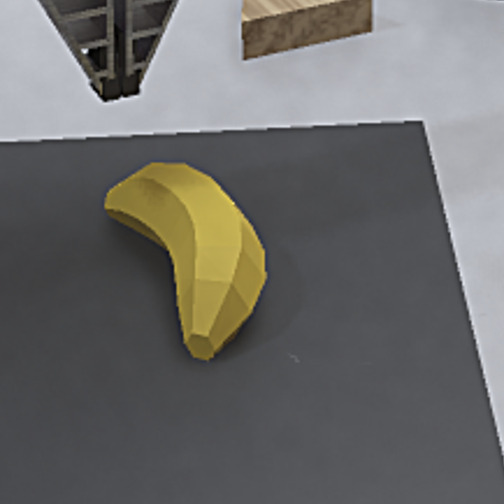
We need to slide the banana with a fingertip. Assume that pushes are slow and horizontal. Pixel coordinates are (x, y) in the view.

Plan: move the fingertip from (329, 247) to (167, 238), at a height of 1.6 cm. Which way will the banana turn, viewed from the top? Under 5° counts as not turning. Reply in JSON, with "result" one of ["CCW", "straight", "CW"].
{"result": "CW"}
